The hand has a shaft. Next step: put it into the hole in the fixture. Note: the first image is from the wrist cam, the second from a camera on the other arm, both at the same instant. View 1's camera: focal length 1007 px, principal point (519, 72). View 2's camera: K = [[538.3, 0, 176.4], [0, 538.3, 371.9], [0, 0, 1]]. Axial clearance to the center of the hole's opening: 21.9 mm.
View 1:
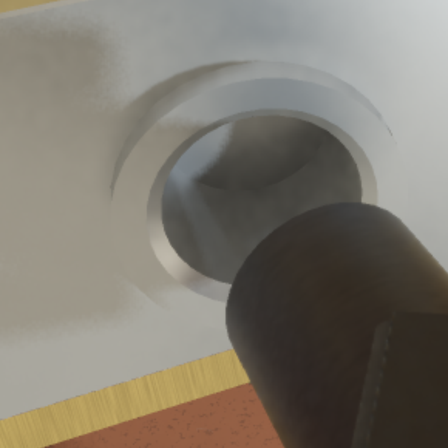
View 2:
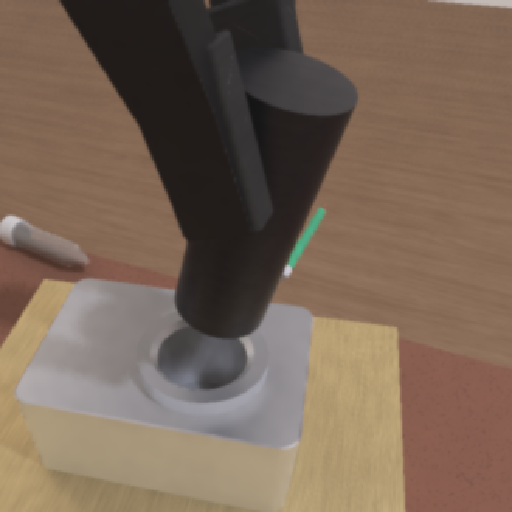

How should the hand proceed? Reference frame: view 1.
Tilt the shaft's back end 12 degrees left and 2 degrees towards the camera, pivoting on its tip. Move the shaft 5.2 mm left and 1.0 mm towards the camera. Then slide it straight in.
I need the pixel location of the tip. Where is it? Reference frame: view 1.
(327, 292)
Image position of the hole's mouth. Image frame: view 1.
(266, 210)
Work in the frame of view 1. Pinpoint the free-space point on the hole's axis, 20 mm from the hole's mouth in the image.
(284, 289)
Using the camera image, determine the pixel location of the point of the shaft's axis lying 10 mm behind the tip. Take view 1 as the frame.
(357, 337)
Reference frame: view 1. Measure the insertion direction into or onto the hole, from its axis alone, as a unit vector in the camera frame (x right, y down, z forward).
[-0.33, -0.40, 0.86]
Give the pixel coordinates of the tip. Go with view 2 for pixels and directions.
(219, 303)
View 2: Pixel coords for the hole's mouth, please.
(202, 351)
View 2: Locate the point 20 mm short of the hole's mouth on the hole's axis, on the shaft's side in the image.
(202, 304)
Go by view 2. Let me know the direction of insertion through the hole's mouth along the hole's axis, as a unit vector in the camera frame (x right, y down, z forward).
[0.03, 0.67, 0.74]
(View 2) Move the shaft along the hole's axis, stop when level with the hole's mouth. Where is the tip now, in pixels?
(217, 356)
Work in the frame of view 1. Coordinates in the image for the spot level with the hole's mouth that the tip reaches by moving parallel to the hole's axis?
(302, 206)
